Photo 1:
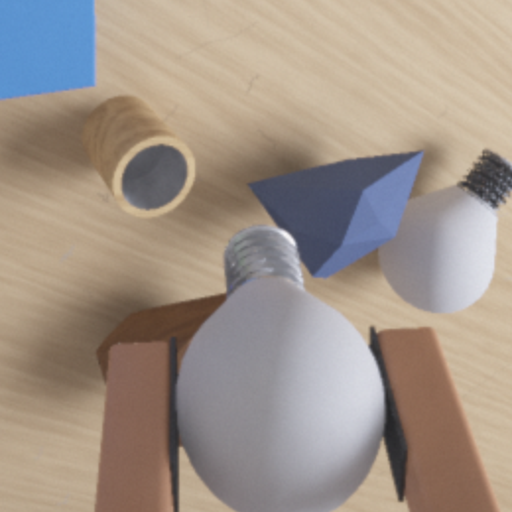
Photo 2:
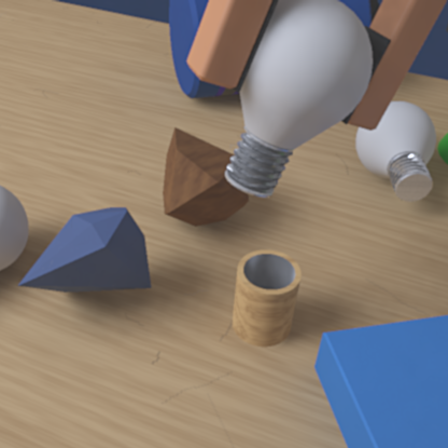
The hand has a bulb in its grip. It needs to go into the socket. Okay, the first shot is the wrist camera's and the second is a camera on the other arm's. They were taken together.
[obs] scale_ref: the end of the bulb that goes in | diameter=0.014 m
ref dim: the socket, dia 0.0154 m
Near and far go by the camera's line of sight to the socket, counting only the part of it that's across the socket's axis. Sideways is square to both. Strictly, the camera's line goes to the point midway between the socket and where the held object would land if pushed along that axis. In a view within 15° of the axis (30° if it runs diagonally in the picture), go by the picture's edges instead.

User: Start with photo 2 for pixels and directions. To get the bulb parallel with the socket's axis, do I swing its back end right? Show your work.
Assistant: Leading end at [248, 184]
30 mm back along its center line: [299, 74]
If it were straight, that would be at [259, 75]
The difference has a component of 39.7 px right
At about 4.36 px/mm, that's 39.7 / 4.36 = 9.1 mm
Its back end leans asin(9.1 / 30) = 18° that way, so its leading end points left
So: no

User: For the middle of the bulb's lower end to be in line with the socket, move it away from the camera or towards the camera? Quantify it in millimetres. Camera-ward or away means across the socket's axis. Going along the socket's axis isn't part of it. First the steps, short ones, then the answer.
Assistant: Photo 2: leading end at [248, 184], socket at [269, 271]
Photo 1: leading end at [260, 252], socket at [155, 177]
Let g be the gap along the axis, d the offset away from photo 2's camera, and s the offset to the right in photo 2
s ≈ -8.7 mm
In photo 2 it looks 21.4 mm out along the axis: 0.72 g + 0.69 d + 0.02 s = 21.4
In photo 1 it looks 6.8 mm across the axis (right is positive): -0.8 d - 0.6 s = 6.8
Solving: g = 31.9 mm, d = -2.0 mm
So: away, 2.0 mm

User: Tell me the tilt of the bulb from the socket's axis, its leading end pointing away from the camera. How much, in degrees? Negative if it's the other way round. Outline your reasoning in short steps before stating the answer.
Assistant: If it were straight, the bulb would be seen about 54° from end-on
It's seen about 70° from end-on
Its back end leans 70 - 54 = 16° away from the camera, so its leading end points towards the camera
So: -16
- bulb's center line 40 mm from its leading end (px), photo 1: [285, 448]
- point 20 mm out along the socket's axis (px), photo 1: [191, 224]
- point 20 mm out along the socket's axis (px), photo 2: [276, 218]
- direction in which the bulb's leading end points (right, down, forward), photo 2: [-0.36, 0.80, 0.47]
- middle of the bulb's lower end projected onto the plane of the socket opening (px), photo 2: [239, 272]
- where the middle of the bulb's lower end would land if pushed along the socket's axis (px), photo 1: [193, 174]
